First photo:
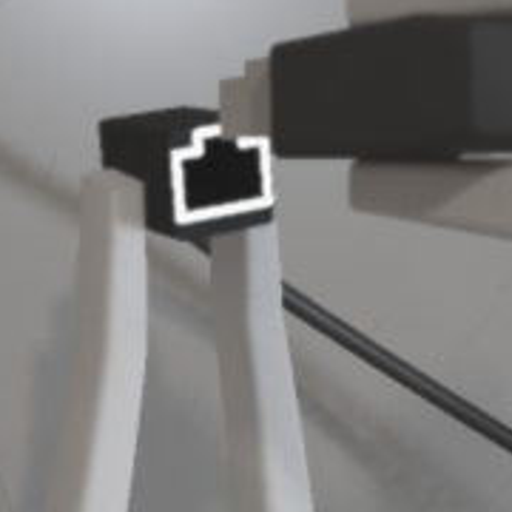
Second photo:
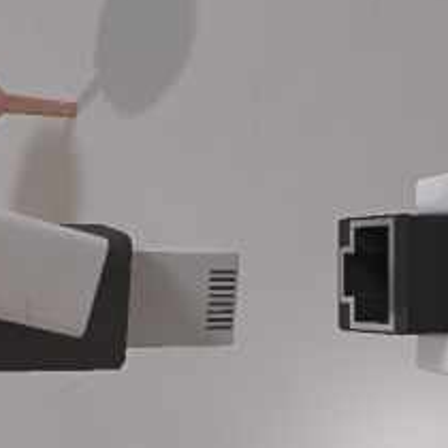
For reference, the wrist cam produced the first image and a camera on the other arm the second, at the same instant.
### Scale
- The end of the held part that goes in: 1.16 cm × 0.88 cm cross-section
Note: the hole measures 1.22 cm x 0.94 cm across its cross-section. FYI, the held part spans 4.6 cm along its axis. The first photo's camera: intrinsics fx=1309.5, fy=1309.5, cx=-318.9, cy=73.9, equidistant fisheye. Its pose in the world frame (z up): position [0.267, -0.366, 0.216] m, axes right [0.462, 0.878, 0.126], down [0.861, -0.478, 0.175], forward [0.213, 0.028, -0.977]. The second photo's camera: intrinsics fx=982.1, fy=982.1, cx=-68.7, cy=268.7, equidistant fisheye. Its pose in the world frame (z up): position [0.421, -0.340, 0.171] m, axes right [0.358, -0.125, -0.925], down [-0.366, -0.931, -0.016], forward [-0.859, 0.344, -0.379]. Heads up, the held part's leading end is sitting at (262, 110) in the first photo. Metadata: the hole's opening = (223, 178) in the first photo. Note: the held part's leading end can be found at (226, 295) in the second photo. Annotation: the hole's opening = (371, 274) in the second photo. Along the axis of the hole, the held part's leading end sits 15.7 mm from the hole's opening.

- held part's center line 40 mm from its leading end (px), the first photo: (483, 83)
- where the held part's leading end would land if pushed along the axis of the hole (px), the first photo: (198, 102)
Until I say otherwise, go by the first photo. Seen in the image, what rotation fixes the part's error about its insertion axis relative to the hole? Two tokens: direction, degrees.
anticlockwise 9.0
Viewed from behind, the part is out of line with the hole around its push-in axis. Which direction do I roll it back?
Counterclockwise
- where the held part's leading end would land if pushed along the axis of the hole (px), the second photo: (324, 293)
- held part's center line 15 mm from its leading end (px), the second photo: (115, 295)
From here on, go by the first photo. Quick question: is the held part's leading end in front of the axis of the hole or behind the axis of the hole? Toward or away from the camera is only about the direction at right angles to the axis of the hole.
in front
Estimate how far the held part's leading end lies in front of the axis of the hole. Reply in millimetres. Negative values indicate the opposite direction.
+5.4
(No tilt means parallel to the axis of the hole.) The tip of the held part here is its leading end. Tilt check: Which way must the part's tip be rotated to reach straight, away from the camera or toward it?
The tip must be rotated 1.7° toward the camera.
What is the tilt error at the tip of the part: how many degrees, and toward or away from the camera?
1.7° away from the camera
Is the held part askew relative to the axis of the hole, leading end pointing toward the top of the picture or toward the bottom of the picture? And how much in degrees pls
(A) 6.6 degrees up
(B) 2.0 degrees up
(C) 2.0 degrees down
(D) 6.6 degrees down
D
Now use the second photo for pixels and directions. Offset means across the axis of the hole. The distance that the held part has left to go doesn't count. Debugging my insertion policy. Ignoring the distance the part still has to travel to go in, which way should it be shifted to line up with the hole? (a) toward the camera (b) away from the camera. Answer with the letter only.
a
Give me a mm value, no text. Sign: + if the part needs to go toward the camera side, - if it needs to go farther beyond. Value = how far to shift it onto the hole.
10.0
